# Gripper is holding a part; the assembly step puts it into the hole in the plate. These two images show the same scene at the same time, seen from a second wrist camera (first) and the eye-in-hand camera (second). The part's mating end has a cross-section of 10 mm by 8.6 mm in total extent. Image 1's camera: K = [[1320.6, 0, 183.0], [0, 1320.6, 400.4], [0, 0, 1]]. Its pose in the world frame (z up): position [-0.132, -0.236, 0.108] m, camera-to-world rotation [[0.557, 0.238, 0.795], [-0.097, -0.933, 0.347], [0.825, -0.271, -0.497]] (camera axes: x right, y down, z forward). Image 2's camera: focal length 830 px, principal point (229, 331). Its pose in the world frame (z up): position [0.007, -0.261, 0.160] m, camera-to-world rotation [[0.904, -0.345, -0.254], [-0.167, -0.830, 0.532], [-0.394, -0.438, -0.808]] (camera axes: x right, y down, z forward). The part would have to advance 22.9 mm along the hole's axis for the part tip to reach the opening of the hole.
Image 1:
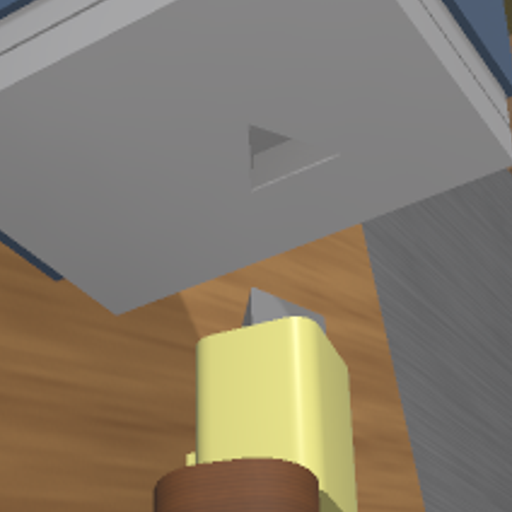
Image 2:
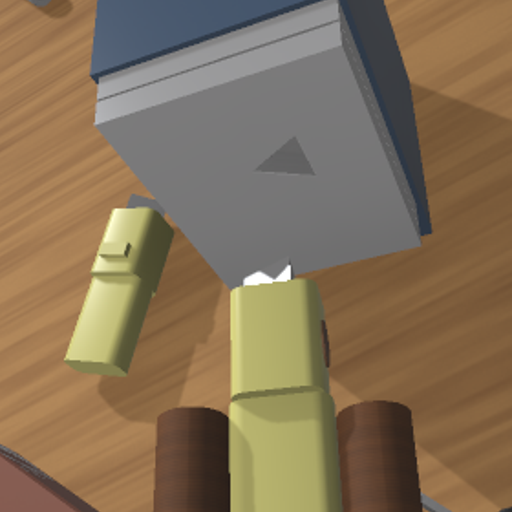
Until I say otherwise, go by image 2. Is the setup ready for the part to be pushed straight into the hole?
Not yet. Turn the part 9.8° counterclockwise, as seen from its rear end. Shift the part 2.8 mm right and 1.1 mm toward the camera. Then push it straight in.
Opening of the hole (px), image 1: (280, 157)
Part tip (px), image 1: (271, 312)
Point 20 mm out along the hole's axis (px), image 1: (286, 302)
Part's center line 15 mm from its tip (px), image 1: (275, 438)
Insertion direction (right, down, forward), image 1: [0.00, -0.88, 0.48]
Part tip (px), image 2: (277, 273)
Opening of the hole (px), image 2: (288, 162)
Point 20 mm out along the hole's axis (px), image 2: (292, 254)
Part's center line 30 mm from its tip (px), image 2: (283, 441)
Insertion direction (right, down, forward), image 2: [-0.01, -0.88, 0.48]
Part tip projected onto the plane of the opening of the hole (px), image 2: (272, 166)
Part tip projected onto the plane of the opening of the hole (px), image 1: (265, 144)
